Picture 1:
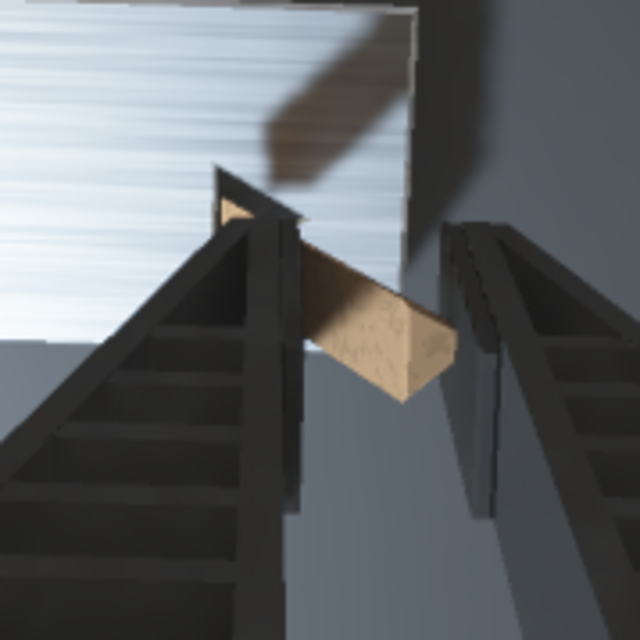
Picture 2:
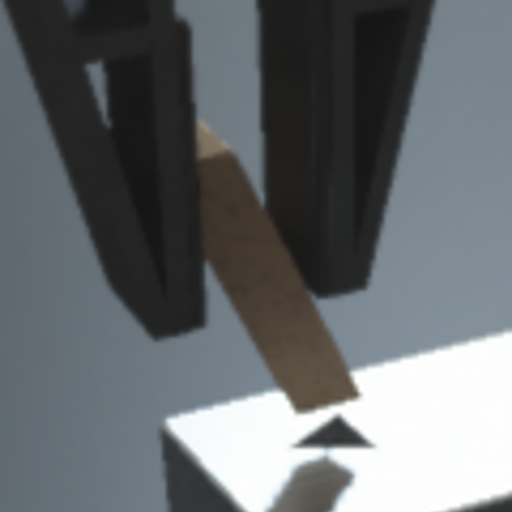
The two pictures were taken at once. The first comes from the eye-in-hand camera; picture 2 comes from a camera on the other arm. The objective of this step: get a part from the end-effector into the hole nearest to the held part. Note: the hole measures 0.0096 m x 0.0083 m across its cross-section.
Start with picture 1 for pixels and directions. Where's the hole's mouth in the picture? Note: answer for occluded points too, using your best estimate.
[245, 216]

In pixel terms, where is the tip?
[244, 237]

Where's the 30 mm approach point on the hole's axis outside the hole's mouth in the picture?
[235, 362]

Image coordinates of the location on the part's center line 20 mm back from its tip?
[343, 296]

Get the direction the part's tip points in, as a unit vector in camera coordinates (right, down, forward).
[-0.40, -0.10, 0.91]

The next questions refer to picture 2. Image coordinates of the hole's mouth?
[334, 436]

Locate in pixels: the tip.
[331, 395]

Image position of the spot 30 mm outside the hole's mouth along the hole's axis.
[319, 167]

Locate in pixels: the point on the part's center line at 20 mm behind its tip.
[257, 260]

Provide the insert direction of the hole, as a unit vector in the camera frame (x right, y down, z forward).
[0.04, 0.86, 0.51]

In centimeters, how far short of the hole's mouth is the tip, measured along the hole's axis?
0.5 cm

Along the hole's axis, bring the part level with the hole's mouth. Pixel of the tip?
[333, 436]

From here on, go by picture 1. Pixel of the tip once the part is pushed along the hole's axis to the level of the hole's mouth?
[245, 216]

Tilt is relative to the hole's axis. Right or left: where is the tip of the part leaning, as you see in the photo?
left

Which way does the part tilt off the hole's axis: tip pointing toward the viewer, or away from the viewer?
Away

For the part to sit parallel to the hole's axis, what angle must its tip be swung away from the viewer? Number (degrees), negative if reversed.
-9
